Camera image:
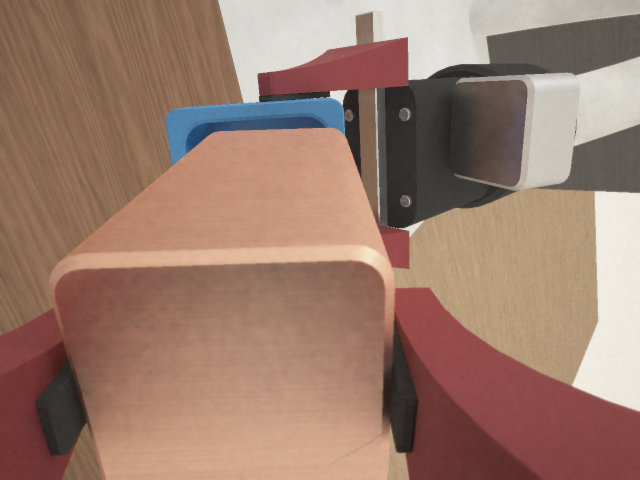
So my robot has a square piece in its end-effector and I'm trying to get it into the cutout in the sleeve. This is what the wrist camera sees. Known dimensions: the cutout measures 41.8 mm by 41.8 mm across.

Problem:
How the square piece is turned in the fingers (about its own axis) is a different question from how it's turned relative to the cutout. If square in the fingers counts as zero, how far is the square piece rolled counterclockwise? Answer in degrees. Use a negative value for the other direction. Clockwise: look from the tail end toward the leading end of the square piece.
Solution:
1.9
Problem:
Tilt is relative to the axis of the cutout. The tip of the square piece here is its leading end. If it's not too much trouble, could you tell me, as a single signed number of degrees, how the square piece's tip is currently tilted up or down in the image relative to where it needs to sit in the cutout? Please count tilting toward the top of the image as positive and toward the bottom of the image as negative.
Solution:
+5.1°
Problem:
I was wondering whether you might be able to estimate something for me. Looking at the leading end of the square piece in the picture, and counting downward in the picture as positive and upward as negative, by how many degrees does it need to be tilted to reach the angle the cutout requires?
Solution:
+5.1°
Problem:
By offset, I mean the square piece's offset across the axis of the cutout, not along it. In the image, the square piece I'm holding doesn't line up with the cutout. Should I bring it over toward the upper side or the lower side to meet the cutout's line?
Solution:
lower
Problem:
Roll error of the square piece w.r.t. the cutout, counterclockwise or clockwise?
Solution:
Clockwise
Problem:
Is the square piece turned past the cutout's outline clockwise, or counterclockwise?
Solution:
clockwise
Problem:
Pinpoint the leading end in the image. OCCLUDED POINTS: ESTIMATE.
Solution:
(279, 198)
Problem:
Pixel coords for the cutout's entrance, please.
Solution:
(262, 192)
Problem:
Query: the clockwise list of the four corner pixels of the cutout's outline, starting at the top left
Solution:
(181, 124), (328, 114), (336, 254), (201, 263)
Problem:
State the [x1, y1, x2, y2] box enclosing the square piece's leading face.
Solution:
[207, 131, 344, 258]
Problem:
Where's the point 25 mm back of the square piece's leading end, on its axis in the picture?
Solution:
(271, 232)
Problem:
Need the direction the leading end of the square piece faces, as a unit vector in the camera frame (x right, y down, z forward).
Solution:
[-0.01, -0.38, 0.92]
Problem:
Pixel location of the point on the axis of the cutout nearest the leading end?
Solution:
(257, 202)
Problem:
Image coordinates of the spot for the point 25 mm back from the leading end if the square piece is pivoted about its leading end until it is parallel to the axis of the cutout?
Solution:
(271, 223)
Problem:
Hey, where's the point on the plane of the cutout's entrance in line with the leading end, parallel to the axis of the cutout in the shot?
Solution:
(282, 188)
